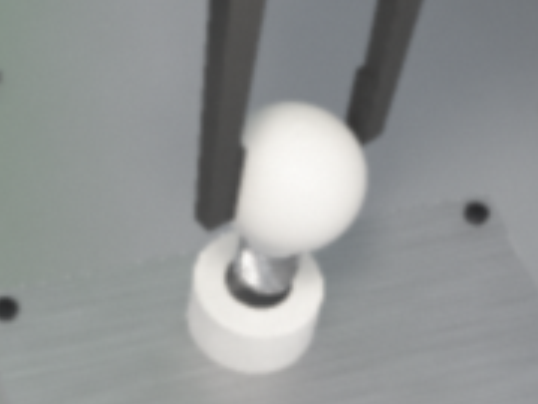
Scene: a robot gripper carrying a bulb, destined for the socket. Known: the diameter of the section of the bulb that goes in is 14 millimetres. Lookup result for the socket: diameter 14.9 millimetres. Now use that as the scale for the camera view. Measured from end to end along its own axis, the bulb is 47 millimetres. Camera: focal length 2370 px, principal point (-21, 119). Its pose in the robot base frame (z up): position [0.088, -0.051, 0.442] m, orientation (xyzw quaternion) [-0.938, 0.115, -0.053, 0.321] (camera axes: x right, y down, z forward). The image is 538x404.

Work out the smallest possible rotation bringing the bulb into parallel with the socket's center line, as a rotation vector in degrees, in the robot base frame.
[0, -2, 0]
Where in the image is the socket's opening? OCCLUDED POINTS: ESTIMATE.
(258, 280)
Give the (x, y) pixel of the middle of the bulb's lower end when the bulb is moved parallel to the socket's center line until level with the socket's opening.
(263, 275)
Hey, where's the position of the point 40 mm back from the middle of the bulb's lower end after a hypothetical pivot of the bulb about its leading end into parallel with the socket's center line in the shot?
(289, 155)
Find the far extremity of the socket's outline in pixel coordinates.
(264, 253)
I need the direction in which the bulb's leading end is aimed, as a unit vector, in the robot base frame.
[-0.04, 0.00, -1.00]
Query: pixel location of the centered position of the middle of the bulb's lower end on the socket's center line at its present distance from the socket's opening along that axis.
(260, 273)
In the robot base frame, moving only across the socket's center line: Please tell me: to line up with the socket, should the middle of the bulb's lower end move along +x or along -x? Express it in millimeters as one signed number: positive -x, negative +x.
1
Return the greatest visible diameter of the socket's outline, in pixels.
70 px
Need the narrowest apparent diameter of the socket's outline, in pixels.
56 px
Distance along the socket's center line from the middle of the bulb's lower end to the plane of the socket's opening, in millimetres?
3 mm
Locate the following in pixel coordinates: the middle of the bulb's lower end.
(265, 267)
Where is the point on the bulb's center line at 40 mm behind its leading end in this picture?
(296, 153)
